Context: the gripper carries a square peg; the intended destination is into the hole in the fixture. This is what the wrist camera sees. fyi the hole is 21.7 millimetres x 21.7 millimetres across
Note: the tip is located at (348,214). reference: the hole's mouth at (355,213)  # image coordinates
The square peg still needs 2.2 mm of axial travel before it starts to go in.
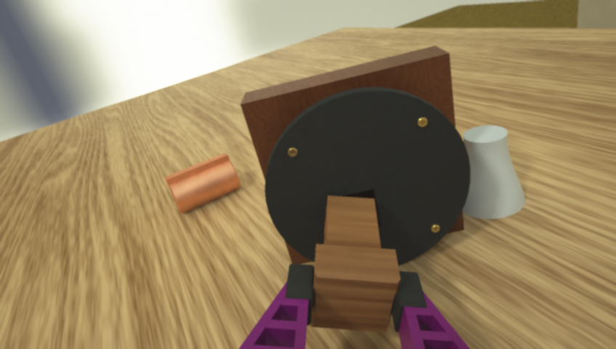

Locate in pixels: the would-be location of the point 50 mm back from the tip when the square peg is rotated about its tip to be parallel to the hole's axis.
(363,287)

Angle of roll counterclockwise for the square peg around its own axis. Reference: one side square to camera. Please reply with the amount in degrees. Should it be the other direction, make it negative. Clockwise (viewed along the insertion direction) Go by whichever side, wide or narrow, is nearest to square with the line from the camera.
-8

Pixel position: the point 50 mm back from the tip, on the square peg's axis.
(352,299)

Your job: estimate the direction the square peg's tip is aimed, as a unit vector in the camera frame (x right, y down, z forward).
[0.05, -0.56, 0.83]

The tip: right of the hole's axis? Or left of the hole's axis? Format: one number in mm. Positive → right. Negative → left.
-3.3

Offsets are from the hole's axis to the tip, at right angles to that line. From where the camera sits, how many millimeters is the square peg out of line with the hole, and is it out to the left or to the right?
3.3 mm, to the left

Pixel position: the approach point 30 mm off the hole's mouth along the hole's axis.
(364,251)

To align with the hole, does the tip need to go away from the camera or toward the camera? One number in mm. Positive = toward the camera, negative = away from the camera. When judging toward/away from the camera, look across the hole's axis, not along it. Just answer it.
-1.7

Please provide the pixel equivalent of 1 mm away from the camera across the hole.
1.8

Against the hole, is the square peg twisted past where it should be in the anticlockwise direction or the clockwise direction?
clockwise

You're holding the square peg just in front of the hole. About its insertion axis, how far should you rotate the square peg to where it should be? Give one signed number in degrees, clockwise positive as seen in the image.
-16°

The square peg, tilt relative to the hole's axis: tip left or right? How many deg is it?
Right, 6°

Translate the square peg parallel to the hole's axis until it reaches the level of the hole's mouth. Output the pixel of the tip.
(348,212)

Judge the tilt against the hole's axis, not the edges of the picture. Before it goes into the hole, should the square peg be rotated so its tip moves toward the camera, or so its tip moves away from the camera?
It should be rotated so its tip moves away from the camera.

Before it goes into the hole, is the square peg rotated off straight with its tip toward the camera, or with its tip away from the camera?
It's rotated with its tip toward the camera.
